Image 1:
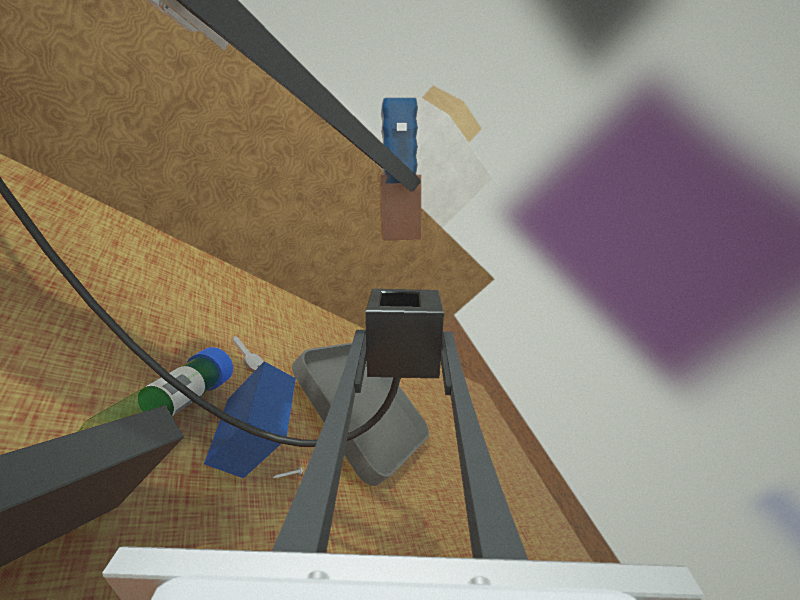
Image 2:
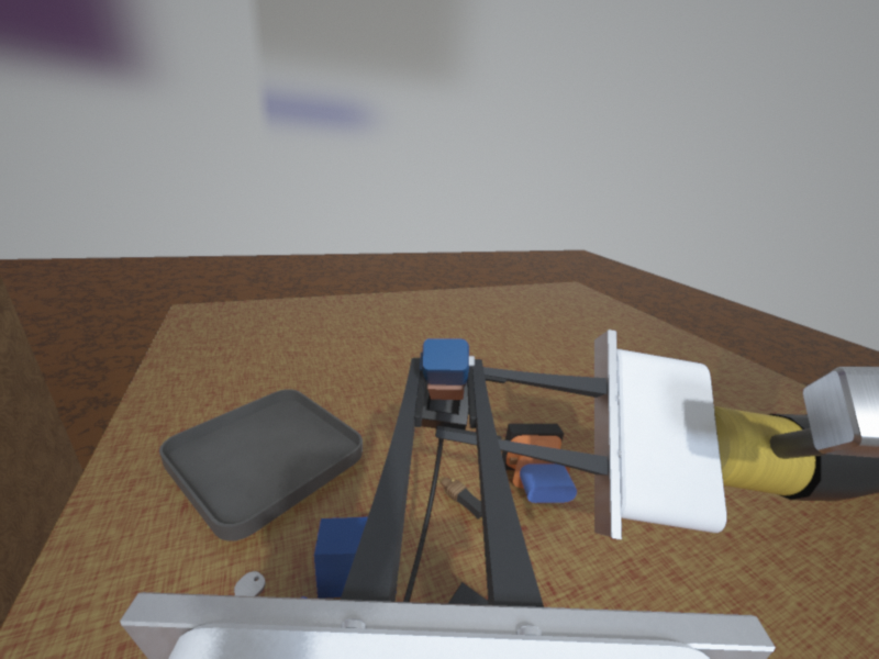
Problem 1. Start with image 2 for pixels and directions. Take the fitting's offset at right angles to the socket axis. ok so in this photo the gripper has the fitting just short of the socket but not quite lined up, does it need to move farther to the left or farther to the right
farther to the left
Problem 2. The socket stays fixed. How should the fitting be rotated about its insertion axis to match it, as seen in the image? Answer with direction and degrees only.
clockwise 6.8 degrees
